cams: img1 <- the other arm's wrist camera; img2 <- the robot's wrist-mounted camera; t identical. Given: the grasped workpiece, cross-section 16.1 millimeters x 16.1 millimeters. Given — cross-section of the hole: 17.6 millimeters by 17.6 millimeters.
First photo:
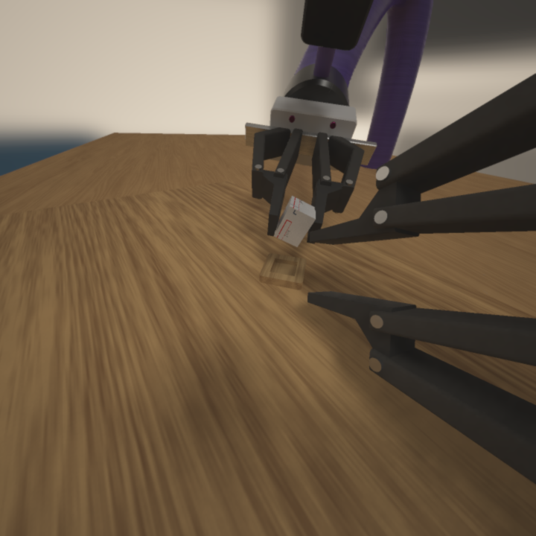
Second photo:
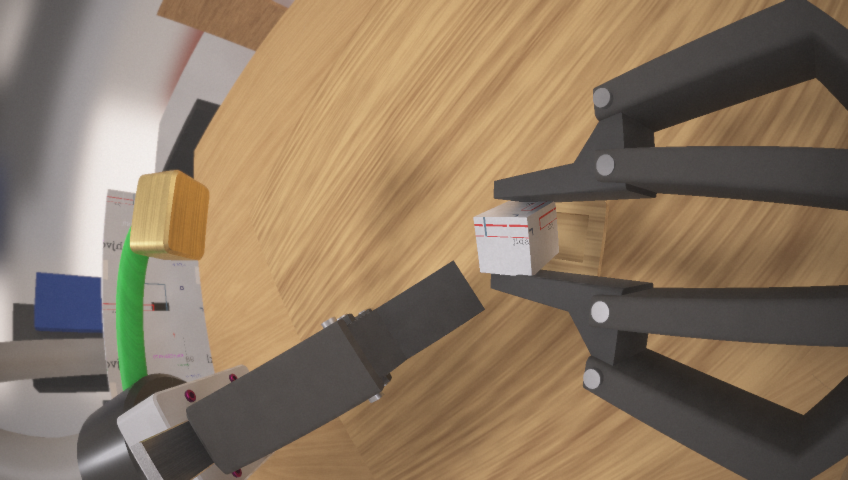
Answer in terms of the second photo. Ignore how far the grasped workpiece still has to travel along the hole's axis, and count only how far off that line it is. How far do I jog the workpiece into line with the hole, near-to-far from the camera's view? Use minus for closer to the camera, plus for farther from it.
-2.3 mm
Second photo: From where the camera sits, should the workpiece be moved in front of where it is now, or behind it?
in front
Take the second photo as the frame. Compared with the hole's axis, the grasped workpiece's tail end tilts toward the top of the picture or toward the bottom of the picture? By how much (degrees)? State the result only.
down, 22°
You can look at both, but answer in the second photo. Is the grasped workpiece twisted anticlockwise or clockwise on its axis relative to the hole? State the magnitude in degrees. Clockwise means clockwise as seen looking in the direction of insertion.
anticlockwise, 5°
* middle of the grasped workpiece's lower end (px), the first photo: [286, 235]
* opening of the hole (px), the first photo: [284, 266]
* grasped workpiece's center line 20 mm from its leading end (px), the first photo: [302, 208]
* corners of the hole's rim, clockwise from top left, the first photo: [275, 258], [297, 262], [294, 276], [269, 271]
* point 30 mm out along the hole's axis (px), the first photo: [288, 229]
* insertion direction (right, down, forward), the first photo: [-0.04, 0.80, 0.60]
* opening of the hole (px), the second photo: [563, 236]
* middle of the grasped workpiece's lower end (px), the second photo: [533, 226]
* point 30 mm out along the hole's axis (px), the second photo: [536, 226]
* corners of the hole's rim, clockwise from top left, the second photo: [545, 210], [589, 215], [582, 262], [538, 256]
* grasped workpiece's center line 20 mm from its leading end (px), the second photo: [504, 245]
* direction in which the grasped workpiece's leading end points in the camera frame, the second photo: [0.64, -0.28, 0.71]
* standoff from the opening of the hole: 26.7 mm
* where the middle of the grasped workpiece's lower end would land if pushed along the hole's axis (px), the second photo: [558, 234]
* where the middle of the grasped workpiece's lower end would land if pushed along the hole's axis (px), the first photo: [283, 268]
